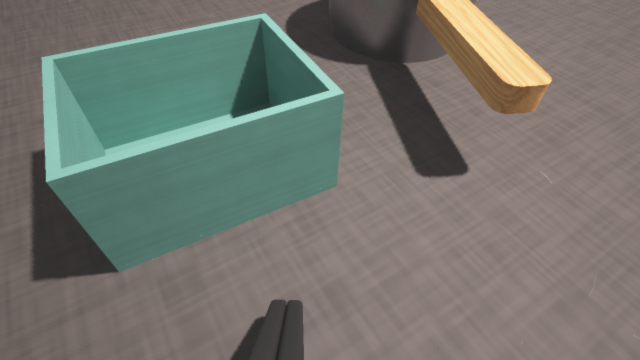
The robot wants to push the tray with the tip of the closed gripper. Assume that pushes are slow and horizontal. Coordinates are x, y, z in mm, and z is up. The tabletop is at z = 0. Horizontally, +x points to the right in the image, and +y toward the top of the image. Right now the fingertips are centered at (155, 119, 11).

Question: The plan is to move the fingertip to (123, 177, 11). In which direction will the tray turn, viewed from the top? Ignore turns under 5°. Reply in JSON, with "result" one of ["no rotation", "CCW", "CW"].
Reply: {"result": "no rotation"}

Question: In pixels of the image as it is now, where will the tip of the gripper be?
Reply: (223, 183)

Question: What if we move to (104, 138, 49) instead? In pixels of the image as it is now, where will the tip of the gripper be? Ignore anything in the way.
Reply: (115, 193)
